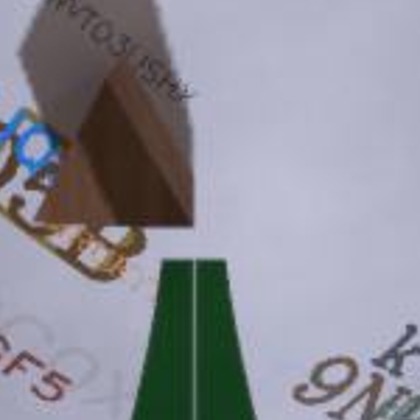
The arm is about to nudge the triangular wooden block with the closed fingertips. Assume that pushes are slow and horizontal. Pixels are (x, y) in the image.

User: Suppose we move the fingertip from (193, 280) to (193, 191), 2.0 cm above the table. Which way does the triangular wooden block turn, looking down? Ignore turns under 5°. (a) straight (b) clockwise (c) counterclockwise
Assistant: c
